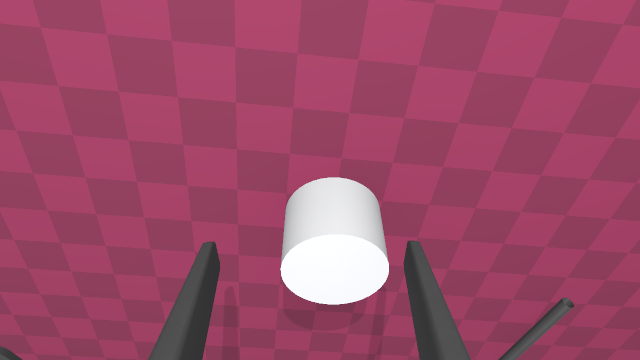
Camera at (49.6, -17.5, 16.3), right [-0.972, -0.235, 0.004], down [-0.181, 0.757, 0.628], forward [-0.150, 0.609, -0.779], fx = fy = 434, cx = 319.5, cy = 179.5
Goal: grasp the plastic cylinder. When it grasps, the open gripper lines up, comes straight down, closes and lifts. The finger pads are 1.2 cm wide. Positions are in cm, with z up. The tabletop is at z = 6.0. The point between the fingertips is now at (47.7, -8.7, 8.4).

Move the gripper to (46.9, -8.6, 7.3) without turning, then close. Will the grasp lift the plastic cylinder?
Yes

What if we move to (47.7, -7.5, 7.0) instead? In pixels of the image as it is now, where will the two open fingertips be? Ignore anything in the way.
(222, 243) and (384, 242)
